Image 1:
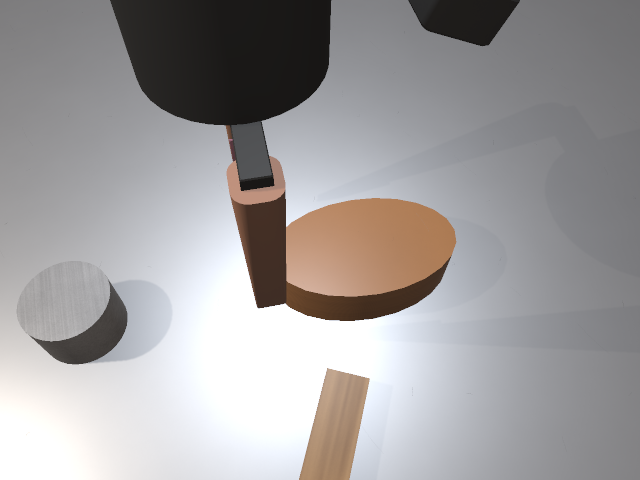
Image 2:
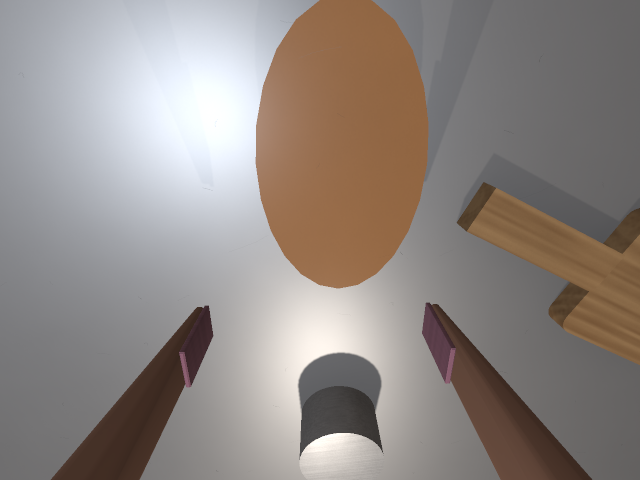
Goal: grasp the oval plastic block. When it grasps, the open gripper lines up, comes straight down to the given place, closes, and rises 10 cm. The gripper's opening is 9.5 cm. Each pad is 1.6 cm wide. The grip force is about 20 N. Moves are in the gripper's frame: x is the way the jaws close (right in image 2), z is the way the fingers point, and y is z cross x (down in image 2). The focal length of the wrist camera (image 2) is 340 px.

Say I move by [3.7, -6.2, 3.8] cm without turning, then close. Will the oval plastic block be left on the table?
Yes.
